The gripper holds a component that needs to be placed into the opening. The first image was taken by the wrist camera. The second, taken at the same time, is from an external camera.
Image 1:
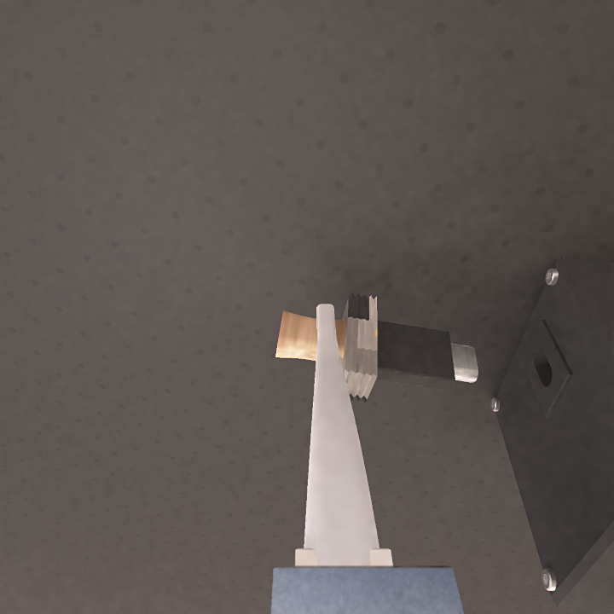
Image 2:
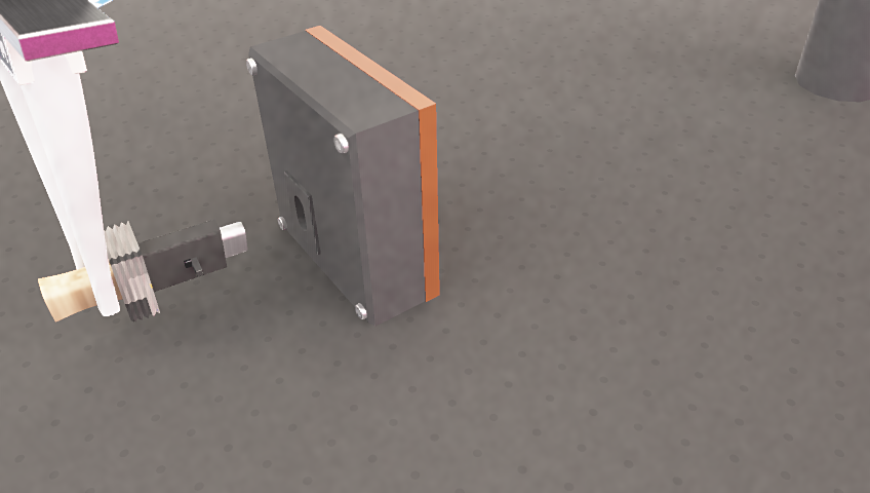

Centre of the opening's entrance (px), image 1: [542, 367]
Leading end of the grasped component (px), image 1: [473, 364]
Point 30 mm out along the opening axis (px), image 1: [460, 357]
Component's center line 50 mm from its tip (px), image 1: [339, 343]
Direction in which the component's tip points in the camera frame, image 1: [0.99, 0.16, 0.04]
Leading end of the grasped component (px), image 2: [244, 236]
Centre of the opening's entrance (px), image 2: [300, 213]
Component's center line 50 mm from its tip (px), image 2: [112, 279]
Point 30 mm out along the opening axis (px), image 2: [232, 241]
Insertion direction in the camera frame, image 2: [0.82, -0.38, 0.43]
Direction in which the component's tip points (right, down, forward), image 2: [0.86, -0.32, 0.40]
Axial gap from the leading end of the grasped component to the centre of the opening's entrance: 0.0253 m
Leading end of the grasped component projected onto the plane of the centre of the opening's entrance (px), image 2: [301, 212]
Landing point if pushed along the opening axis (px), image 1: [542, 372]
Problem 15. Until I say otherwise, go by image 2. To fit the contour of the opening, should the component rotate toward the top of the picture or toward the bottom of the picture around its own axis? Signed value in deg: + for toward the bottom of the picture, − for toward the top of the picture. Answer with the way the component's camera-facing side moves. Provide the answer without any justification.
-12.4
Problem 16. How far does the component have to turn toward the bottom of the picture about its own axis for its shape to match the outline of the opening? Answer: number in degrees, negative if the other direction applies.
-12.4
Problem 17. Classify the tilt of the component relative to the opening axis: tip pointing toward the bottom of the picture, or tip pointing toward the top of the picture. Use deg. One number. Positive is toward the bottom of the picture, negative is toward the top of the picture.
+4.1
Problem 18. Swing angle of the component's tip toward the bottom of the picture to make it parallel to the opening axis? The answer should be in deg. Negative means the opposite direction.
-4.1
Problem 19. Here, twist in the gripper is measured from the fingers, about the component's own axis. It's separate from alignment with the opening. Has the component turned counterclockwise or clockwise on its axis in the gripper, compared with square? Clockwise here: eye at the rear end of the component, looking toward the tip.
Clockwise
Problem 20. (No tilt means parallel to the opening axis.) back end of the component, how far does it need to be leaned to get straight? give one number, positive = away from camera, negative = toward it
-2.7°
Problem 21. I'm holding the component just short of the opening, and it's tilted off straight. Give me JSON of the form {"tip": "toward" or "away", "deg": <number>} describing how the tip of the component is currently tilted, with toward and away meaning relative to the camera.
{"tip": "toward", "deg": 2.7}
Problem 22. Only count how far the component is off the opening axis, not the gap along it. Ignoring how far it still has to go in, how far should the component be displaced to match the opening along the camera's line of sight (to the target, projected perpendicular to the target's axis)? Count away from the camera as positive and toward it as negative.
+1.9 mm
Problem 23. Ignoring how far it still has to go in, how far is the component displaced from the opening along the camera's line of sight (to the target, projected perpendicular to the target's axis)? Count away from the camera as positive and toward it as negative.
-1.9 mm
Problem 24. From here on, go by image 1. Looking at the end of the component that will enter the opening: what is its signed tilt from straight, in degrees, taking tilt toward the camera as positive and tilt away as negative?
-4.2°
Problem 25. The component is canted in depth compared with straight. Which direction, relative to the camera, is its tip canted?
Away from the camera
